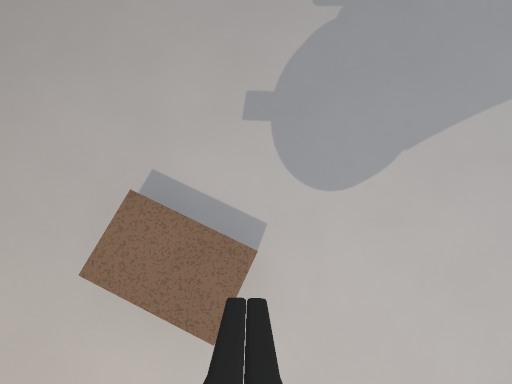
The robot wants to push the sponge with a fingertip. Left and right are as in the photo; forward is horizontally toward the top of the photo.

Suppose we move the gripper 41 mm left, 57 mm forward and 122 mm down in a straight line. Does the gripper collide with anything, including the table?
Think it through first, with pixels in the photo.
Path of the gripper's tip: [246, 314] to [192, 206]
Height above the table: 126 mm to 4 mm
After 112 mm, a finger hits the sponge at [195, 224].
Answer: Yes
